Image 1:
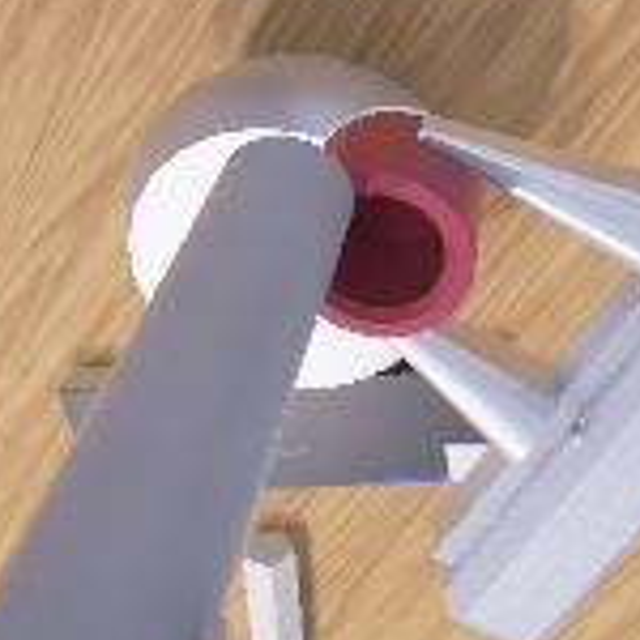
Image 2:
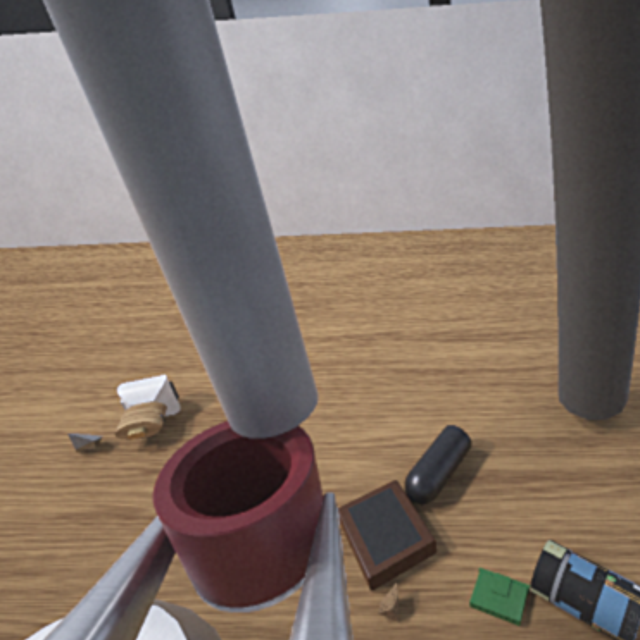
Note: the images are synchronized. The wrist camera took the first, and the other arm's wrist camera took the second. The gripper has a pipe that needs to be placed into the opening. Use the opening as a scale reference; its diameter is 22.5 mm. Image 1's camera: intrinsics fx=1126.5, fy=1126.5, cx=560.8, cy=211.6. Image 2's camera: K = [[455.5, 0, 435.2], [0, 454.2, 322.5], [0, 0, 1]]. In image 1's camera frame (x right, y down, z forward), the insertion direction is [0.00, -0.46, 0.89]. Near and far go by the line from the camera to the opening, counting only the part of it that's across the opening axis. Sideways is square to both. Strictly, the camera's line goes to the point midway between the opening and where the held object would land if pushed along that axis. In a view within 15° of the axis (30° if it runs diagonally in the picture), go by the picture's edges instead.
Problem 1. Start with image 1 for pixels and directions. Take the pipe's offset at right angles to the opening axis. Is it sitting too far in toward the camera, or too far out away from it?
Too far in toward the camera

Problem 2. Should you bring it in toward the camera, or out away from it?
Out away from it
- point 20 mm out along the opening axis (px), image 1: (361,322)
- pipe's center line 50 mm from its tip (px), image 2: (207,215)
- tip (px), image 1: (286,194)
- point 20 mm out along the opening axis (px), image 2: (213,396)
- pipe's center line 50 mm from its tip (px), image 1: (200,394)
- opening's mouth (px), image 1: (379,258)
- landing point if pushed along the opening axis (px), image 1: (288,191)
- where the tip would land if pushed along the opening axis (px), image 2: (275,407)
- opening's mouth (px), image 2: (237,466)
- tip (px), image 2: (274,405)

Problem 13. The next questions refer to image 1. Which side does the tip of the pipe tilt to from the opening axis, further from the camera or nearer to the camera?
nearer

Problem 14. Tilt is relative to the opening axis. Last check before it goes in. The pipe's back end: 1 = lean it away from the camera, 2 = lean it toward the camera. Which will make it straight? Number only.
2
